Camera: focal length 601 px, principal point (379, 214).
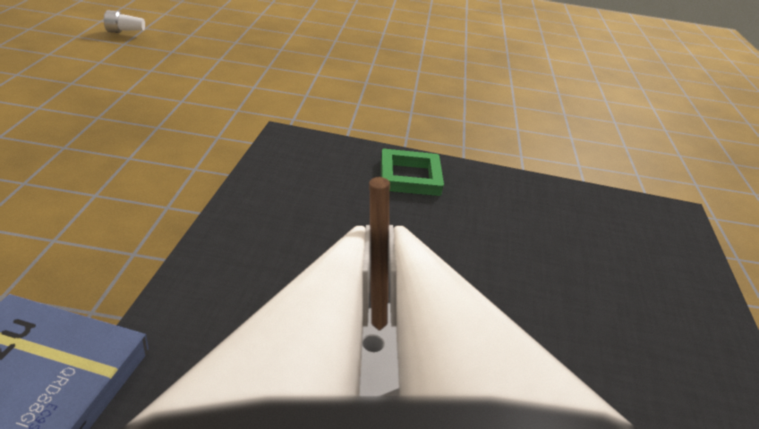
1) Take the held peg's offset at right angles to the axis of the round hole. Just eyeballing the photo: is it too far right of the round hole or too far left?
It's too far right.
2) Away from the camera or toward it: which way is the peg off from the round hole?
toward
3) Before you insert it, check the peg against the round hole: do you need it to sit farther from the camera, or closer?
Farther
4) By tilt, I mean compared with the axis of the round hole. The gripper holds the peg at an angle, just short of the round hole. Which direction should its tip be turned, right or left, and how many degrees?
Left, 6 degrees
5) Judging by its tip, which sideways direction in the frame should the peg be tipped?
Left
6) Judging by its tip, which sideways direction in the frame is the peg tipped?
Right
